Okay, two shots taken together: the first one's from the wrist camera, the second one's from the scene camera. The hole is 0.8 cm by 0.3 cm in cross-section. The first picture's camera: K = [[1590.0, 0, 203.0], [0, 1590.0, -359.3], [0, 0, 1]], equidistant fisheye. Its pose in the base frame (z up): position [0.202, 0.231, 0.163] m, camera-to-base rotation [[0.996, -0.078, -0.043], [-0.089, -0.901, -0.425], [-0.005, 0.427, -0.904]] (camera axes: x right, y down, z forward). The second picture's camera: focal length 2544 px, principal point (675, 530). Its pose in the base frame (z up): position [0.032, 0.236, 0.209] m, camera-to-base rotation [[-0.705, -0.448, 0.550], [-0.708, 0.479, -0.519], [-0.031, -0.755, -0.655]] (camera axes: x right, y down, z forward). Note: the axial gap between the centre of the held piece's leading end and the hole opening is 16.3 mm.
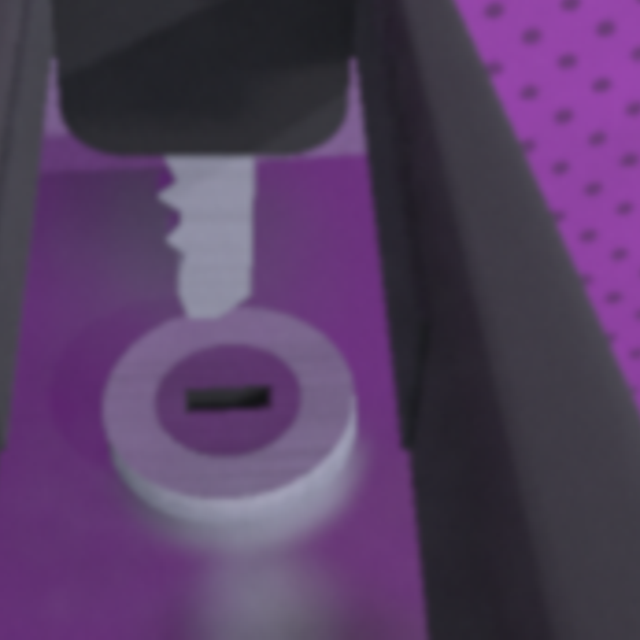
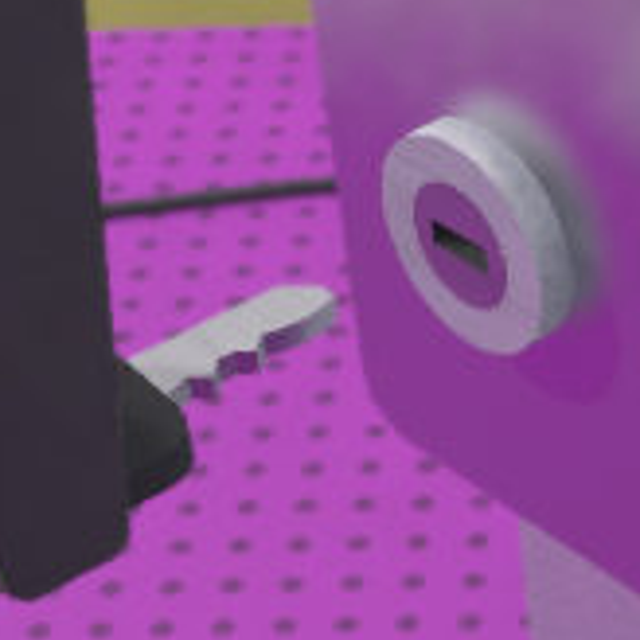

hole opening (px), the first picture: (228, 399)
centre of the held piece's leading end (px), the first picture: (203, 307)
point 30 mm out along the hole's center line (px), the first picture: (198, 173)
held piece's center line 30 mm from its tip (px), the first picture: (203, 32)
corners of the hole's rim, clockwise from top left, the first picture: (184, 388), (271, 384), (272, 409), (184, 413)
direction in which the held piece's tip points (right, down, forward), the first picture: [0.00, 0.91, 0.41]
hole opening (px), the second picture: (459, 246)
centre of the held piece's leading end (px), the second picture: (329, 302)
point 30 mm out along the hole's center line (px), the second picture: (207, 387)
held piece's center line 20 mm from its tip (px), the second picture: (140, 396)
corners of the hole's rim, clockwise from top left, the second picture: (431, 217), (486, 249), (488, 275), (433, 242)
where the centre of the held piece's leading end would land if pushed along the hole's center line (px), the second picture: (463, 228)
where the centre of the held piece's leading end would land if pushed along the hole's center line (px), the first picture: (219, 419)
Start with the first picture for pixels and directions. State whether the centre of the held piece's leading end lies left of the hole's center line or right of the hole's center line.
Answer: left
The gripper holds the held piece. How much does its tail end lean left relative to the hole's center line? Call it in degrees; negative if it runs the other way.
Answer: -5
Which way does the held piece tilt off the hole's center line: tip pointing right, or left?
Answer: left
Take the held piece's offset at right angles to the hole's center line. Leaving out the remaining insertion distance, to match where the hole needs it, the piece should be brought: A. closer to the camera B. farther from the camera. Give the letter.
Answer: B
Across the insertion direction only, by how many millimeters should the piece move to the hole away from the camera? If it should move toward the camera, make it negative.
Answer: +2 mm
